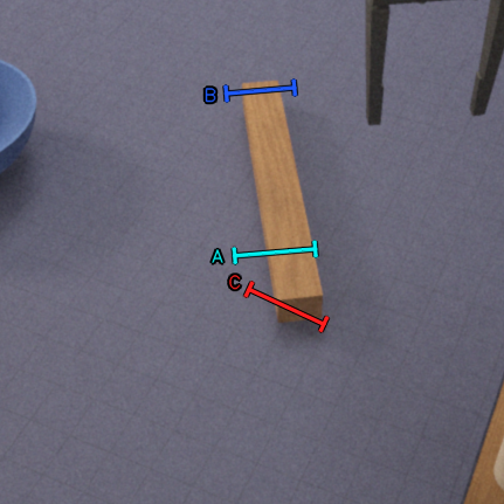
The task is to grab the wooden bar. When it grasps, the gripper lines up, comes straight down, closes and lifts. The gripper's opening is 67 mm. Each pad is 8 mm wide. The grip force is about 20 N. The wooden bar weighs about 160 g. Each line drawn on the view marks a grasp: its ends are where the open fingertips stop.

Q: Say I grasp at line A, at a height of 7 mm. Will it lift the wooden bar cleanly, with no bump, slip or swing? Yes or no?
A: Yes
